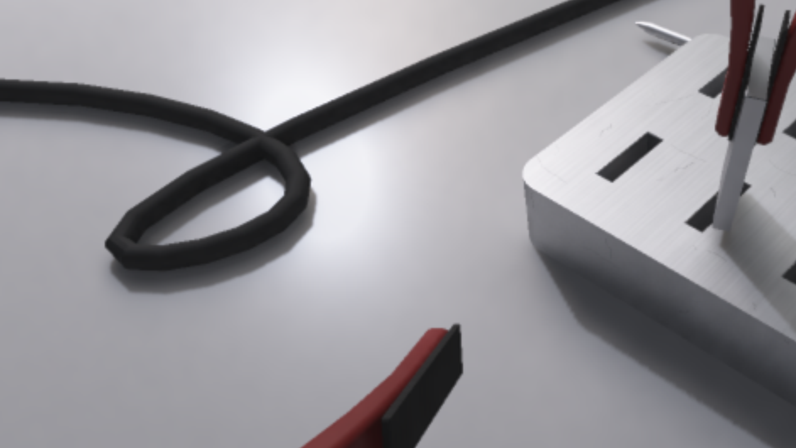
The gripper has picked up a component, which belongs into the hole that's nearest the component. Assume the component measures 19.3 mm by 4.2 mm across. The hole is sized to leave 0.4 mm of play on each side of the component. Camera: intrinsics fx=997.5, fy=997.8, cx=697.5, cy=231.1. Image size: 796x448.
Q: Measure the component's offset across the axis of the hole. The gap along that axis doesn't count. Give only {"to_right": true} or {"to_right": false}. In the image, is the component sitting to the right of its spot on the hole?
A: {"to_right": true}
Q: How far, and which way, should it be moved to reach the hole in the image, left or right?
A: 1.6 mm left
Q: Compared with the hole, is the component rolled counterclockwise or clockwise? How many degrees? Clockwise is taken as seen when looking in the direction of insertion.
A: 28.4° counterclockwise
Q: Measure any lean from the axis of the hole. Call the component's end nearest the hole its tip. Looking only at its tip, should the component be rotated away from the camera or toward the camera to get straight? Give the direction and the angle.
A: Toward the camera, 4.5°
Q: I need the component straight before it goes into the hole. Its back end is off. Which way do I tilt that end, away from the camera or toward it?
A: Away from the camera.
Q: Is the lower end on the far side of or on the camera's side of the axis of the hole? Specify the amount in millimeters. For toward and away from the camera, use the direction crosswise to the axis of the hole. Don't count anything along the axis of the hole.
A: 1.2 mm to the camera's side
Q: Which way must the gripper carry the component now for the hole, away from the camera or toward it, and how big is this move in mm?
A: Away from the camera, 1.2 mm.
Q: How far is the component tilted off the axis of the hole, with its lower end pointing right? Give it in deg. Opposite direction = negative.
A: -6.3
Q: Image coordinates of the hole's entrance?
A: (718, 203)
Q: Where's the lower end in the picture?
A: (726, 199)
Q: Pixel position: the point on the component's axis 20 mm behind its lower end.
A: (741, 139)
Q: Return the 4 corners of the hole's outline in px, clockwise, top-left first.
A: (685, 222), (734, 177), (751, 185), (702, 232)
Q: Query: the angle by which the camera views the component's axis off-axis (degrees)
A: 42.4
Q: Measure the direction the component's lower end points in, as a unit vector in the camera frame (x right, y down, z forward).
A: [-0.15, 0.63, 0.76]
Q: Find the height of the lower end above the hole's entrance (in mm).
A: 2.8
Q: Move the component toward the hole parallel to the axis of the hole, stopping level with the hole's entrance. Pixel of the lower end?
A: (725, 208)
